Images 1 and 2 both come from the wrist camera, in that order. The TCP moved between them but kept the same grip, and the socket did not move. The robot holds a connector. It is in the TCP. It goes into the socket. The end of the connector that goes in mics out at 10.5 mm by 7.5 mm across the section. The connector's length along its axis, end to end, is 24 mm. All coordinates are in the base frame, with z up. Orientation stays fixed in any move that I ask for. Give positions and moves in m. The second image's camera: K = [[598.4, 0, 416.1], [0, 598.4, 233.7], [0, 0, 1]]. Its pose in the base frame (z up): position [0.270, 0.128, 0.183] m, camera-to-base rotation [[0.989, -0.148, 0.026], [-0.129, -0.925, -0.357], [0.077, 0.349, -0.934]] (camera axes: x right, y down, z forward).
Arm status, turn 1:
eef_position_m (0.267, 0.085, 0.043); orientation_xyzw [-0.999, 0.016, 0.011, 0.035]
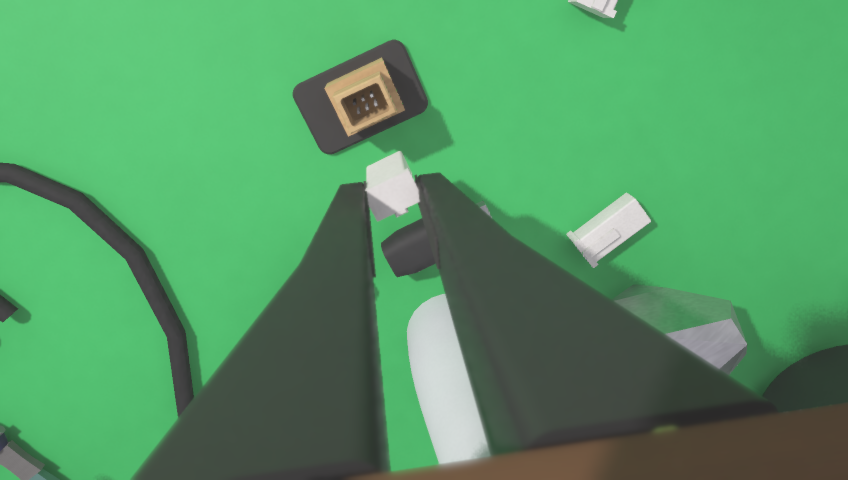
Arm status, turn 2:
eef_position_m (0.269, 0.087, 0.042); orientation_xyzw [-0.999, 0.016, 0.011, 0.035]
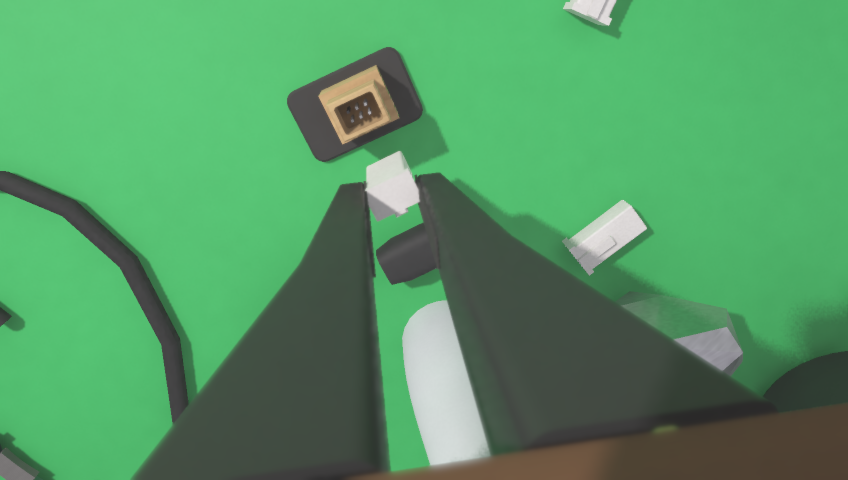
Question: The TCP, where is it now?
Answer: (0.269, 0.087, 0.042)
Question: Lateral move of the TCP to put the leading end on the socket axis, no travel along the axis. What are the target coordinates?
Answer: (0.263, 0.103, 0.042)
